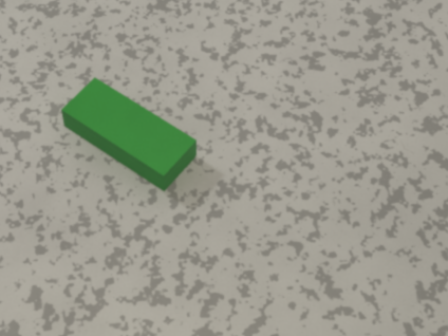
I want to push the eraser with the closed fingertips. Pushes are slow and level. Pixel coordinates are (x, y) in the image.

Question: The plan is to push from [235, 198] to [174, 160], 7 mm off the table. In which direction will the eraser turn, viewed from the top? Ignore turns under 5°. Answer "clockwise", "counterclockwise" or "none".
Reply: none
